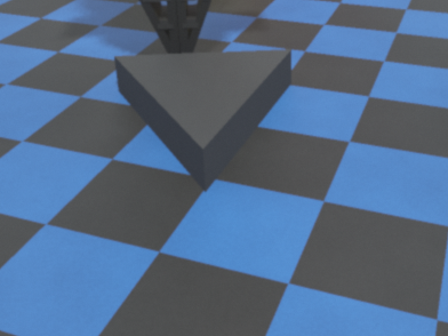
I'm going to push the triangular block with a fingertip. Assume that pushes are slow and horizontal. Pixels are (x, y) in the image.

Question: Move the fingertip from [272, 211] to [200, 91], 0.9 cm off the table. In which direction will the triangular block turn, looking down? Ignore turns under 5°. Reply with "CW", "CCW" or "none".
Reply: CW
